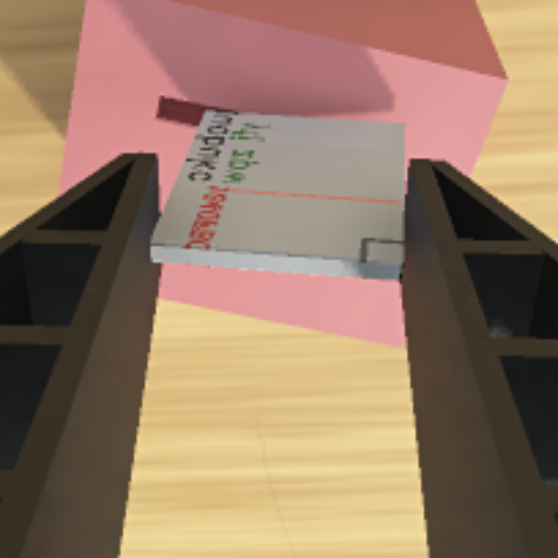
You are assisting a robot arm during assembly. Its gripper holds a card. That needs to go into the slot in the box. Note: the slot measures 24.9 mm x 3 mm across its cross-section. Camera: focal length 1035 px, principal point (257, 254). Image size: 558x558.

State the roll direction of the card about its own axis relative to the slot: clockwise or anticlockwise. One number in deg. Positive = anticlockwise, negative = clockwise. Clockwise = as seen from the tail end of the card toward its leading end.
+13
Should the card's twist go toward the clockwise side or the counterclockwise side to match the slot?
clockwise
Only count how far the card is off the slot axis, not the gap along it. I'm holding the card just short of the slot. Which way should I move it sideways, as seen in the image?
Left.
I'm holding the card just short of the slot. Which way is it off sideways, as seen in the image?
Right.
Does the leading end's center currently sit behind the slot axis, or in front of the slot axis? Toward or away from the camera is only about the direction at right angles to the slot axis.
In front
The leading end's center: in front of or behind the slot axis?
In front
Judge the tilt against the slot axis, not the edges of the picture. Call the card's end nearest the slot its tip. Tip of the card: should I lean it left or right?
Left.
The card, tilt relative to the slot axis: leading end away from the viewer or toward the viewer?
Away
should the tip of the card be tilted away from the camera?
no
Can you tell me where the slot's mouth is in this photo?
(257, 129)
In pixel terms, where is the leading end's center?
(304, 124)
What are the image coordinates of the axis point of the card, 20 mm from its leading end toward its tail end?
(287, 202)
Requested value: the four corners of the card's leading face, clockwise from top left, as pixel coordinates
(205, 110), (405, 122), (404, 138), (206, 126)
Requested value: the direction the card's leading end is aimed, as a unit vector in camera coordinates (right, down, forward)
[0.13, -0.51, 0.85]
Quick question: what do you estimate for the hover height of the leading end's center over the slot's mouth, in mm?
1 mm
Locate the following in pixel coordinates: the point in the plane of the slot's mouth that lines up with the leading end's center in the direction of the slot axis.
(304, 119)
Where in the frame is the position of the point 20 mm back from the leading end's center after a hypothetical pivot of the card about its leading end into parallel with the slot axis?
(305, 210)
